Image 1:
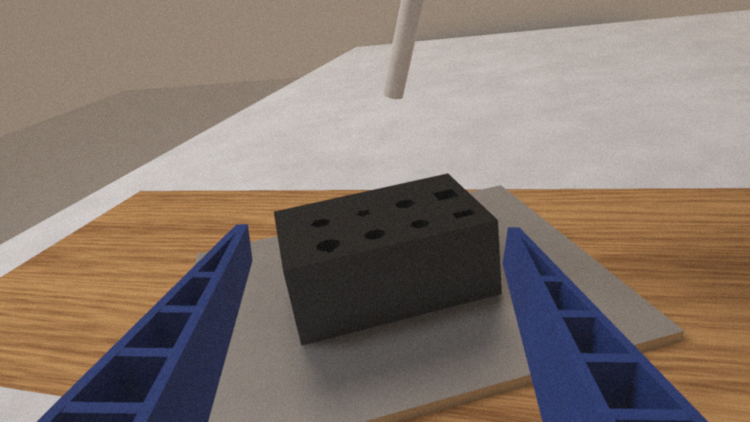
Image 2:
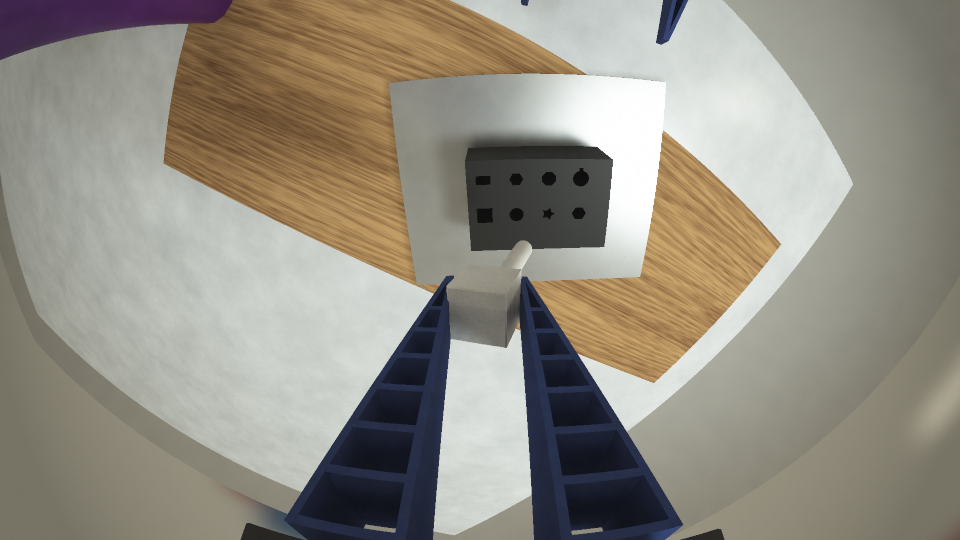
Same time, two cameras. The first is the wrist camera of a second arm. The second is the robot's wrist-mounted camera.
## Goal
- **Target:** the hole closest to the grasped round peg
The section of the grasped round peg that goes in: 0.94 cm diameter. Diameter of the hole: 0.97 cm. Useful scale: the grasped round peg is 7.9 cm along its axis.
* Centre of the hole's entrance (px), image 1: x=404, y=203
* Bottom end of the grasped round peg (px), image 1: x=392, y=95
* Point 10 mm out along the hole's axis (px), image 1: x=402, y=185
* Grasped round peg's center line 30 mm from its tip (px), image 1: x=406, y=28
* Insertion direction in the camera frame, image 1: [0.14, 0.90, 0.42]
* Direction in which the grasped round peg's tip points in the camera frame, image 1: [-0.18, 0.84, 0.52]
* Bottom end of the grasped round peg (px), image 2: x=523, y=248
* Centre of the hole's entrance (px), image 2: x=516, y=214
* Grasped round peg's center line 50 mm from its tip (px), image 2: x=499, y=285
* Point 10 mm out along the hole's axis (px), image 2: x=517, y=220
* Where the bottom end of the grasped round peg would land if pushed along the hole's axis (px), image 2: x=516, y=209
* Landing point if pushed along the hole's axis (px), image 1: x=407, y=206
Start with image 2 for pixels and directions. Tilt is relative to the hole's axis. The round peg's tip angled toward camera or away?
away
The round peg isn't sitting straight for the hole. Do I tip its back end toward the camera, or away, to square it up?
Away
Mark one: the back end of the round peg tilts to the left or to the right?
left
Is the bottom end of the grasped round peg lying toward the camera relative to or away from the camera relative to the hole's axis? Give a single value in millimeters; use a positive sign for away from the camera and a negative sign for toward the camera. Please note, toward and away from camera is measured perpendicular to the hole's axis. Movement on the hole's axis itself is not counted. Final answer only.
-3.9
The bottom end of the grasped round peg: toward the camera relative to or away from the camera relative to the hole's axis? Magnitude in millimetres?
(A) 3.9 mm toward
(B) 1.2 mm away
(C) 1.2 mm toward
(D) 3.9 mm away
A
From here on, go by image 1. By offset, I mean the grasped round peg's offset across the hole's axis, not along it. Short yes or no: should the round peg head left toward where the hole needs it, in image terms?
Yes
